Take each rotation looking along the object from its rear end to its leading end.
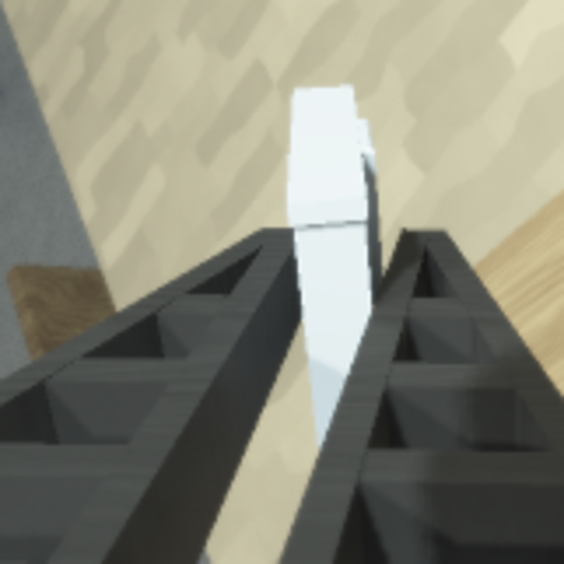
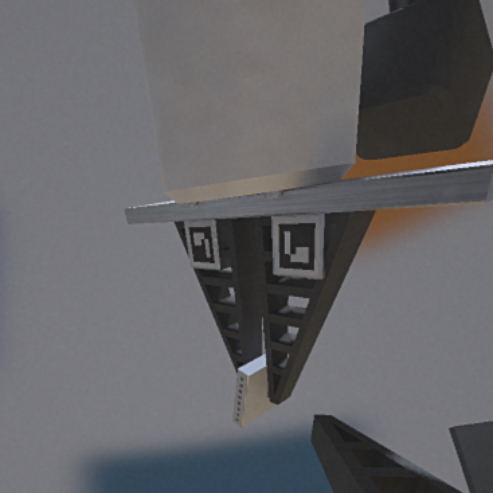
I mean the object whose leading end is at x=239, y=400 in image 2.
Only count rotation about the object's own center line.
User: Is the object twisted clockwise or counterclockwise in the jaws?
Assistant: Counterclockwise
